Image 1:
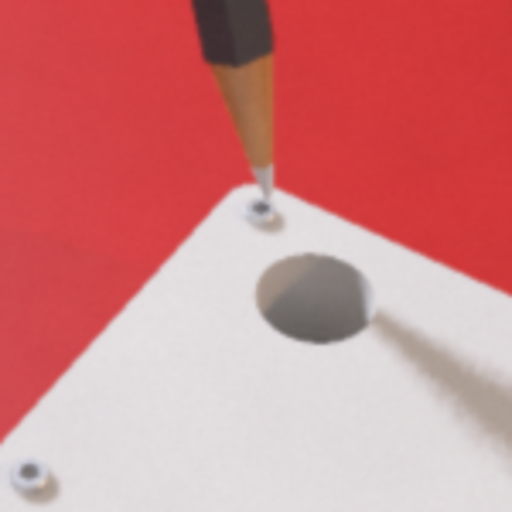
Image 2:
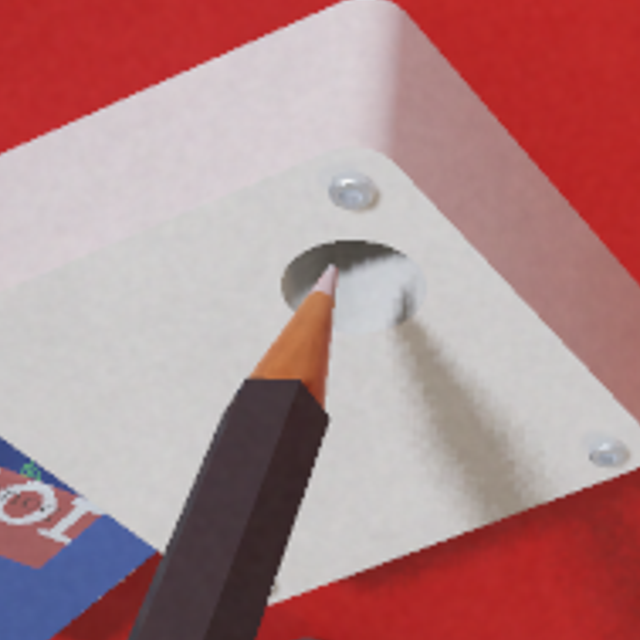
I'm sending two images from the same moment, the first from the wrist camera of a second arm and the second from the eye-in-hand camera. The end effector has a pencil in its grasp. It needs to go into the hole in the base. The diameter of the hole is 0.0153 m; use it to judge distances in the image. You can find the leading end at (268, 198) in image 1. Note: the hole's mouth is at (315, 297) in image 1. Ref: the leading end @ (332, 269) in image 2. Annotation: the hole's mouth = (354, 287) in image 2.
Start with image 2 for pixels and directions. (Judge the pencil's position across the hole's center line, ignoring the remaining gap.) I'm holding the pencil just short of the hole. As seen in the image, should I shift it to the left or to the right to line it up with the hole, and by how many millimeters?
To the right, 2.4 mm

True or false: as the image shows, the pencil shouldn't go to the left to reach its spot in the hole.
True

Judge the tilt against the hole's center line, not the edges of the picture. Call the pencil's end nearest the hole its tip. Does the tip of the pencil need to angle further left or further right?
Further left

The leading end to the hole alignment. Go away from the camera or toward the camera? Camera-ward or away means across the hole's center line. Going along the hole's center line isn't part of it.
Away

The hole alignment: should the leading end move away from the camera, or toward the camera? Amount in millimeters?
Away, 11.4 mm

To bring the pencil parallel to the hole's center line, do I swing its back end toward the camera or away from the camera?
Away

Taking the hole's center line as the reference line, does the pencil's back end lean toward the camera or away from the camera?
Toward
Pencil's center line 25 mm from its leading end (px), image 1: (235, 26)
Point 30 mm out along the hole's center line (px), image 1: (341, 117)
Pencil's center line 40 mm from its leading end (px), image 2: (221, 561)
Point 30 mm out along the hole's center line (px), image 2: (331, 532)
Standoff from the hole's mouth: 7.5 mm
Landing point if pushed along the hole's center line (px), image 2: (338, 214)
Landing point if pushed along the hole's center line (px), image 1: (264, 239)

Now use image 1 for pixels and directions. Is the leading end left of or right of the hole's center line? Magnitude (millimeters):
Left, 7.4 mm

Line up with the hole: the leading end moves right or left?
Right
